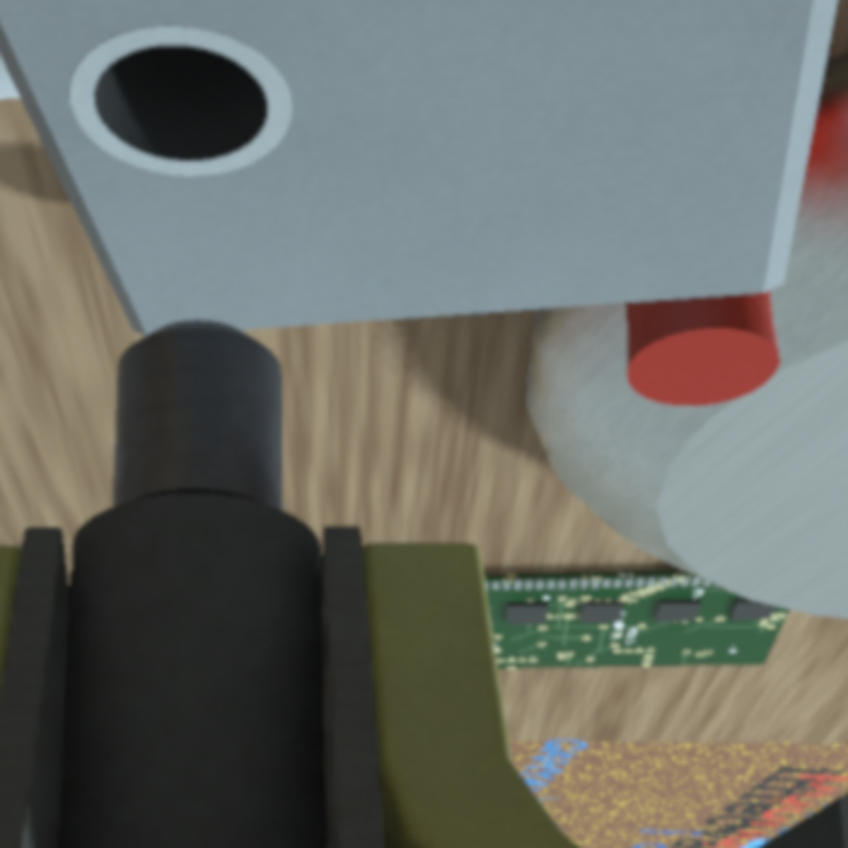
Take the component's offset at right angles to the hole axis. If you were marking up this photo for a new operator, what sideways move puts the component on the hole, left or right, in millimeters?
Left, 2.0 mm
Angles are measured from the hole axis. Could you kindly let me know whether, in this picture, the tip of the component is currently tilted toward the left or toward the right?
The tip is tilted toward the left.
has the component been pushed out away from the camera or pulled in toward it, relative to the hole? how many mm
pushed out away from the camera, 9.0 mm
